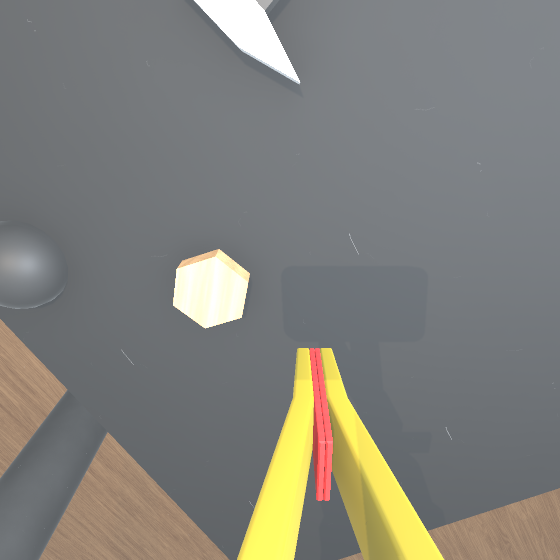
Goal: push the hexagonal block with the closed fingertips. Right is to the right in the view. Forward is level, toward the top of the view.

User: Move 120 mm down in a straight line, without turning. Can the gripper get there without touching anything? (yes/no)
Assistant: yes
